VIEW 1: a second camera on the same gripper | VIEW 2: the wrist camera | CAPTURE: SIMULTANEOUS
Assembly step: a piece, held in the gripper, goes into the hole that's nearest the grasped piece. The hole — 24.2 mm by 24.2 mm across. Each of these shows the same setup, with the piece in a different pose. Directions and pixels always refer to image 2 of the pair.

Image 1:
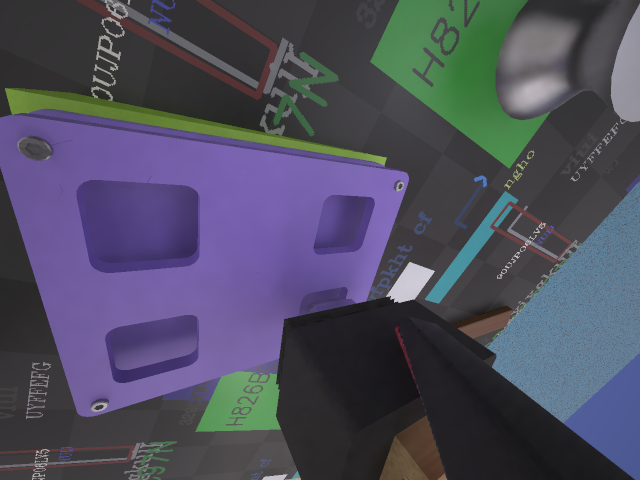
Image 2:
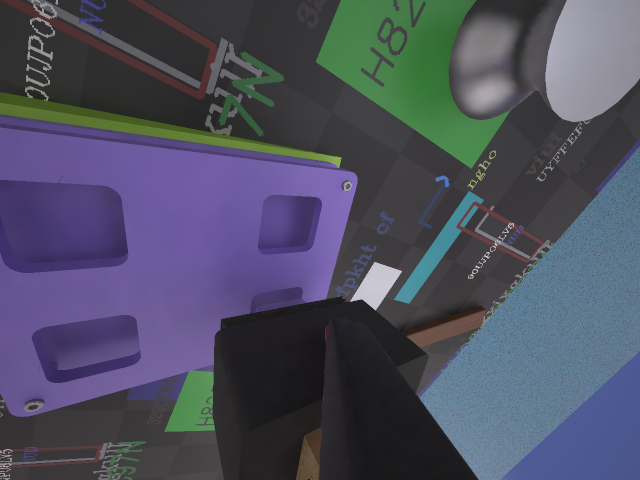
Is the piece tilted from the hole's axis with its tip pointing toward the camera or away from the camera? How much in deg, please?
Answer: Away, 6.3°

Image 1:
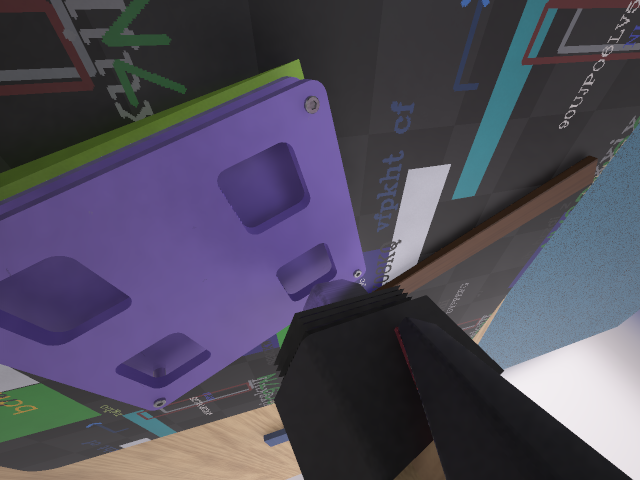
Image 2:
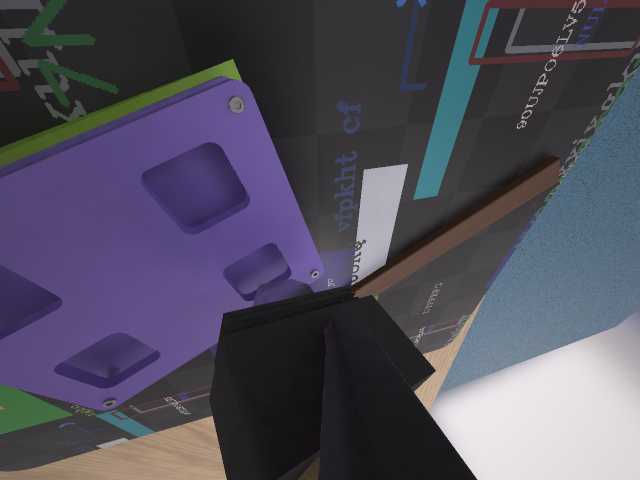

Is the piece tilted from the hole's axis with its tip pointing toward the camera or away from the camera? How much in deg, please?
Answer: Toward, 7.0°

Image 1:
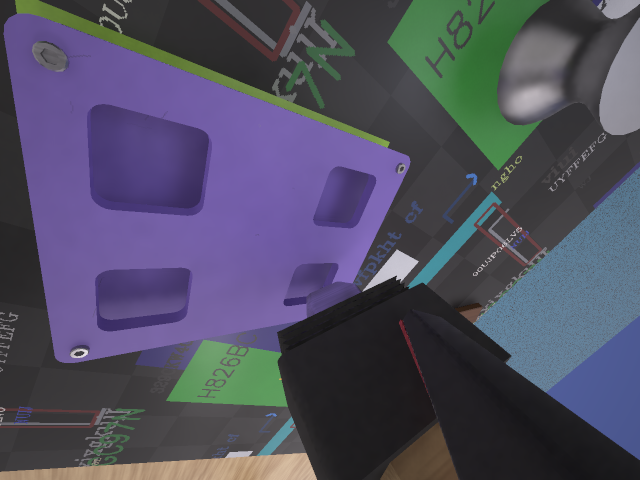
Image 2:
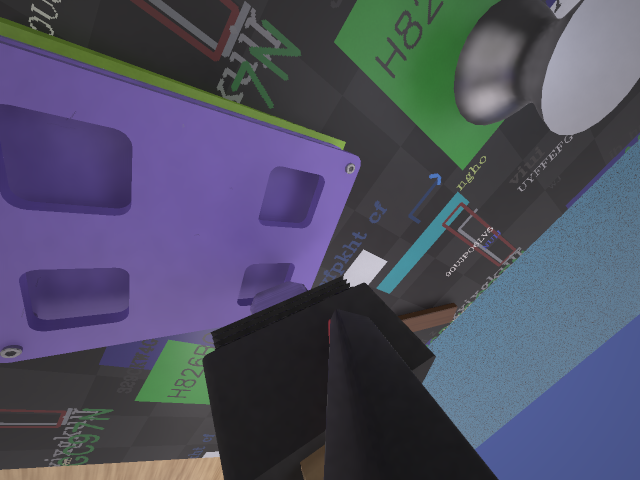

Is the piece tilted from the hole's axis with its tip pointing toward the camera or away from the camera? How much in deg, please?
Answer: 0.0°

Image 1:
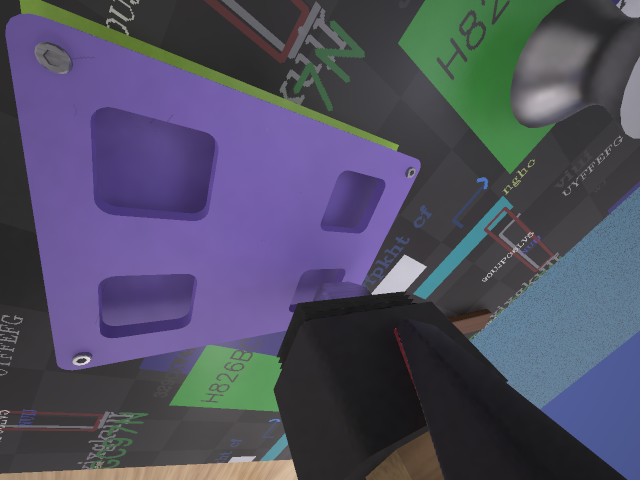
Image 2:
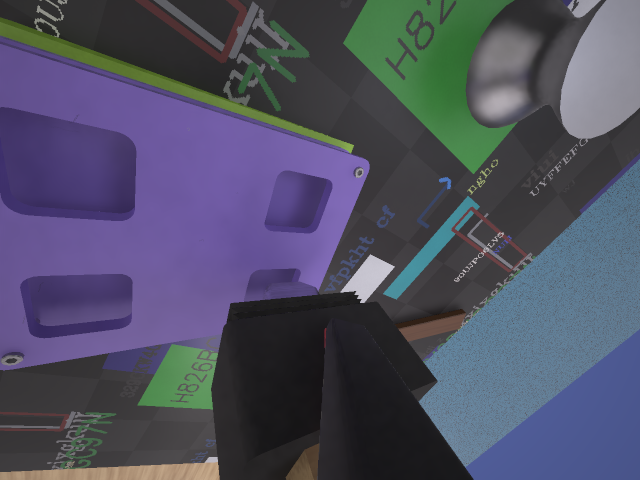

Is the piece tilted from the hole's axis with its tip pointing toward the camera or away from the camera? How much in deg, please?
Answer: Toward, 1.4°
